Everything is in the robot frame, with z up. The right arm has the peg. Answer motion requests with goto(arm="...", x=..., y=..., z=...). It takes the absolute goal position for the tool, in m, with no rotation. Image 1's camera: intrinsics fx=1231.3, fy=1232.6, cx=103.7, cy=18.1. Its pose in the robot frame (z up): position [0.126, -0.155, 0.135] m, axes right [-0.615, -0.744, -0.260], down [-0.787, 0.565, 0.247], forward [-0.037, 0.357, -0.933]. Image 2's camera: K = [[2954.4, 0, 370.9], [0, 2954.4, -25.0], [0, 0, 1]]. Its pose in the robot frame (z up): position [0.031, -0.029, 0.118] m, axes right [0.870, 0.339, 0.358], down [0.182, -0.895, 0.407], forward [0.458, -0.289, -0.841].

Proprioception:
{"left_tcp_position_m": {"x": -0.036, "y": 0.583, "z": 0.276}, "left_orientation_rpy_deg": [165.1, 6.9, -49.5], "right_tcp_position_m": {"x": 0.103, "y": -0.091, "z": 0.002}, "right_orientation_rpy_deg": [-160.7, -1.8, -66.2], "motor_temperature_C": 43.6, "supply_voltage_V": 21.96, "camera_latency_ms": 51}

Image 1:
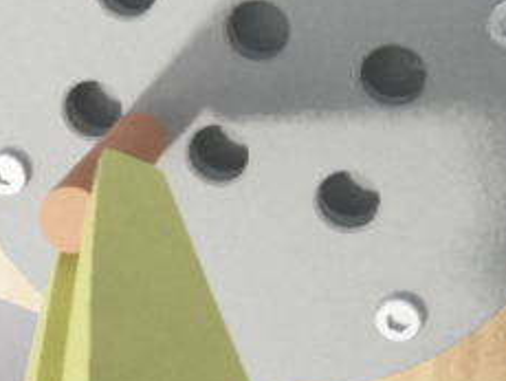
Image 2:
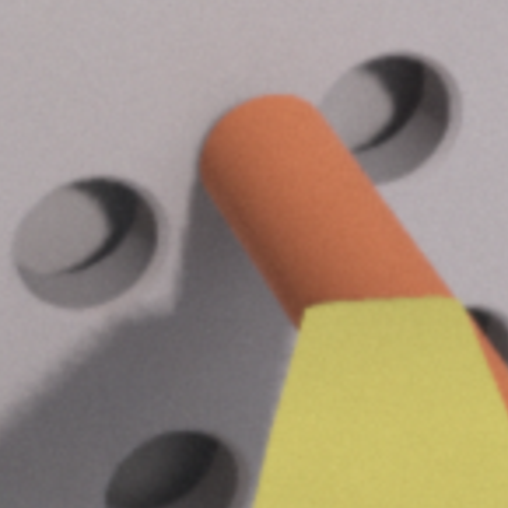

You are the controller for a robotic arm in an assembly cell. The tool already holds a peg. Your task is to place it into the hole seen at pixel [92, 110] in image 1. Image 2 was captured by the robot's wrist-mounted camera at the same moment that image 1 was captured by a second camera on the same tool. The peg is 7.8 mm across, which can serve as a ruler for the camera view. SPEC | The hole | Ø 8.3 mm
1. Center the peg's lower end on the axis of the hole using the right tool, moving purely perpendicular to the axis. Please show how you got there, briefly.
Now at {"x": 0.103, "y": -0.091, "z": 0.002}
Move by {"x": 0.007, "y": 0.003, "z": 0.000}
x: 0.103 + 0.007 = 0.110
y: -0.091 + 0.003 = -0.088
z: 0.002 + 0.000 = 0.002
=> goto(arm="right", x=0.110, y=-0.088, z=0.002)
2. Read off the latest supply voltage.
21.96 V
